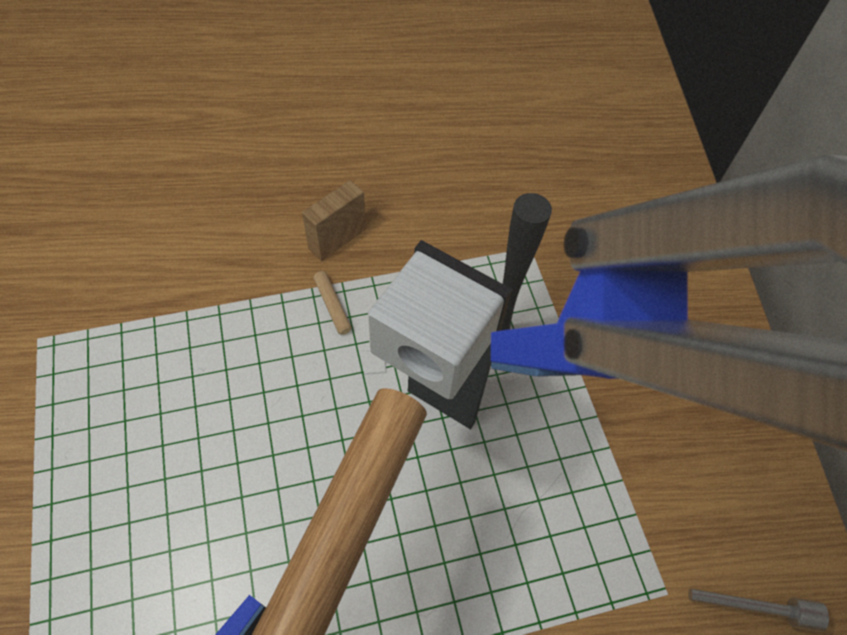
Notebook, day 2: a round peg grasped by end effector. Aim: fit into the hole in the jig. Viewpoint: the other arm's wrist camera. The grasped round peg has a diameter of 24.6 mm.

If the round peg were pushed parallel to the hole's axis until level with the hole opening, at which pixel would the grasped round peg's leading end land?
(426, 368)
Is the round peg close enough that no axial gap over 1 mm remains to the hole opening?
No
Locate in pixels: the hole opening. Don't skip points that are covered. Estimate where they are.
(420, 363)
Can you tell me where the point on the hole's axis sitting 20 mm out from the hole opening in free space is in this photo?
(395, 397)
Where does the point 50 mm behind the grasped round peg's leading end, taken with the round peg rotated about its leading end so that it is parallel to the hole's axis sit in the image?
(335, 496)
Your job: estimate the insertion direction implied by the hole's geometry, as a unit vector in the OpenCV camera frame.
[0.54, -0.72, 0.44]
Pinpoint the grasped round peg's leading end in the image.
(401, 403)
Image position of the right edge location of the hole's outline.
(442, 379)
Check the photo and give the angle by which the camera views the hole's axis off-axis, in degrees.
67°
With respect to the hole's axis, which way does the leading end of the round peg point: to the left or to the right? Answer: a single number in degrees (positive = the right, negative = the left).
-9
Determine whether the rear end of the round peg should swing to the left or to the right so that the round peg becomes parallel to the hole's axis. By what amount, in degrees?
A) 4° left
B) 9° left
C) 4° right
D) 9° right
B
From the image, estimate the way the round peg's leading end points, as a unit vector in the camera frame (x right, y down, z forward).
[0.40, -0.78, 0.48]
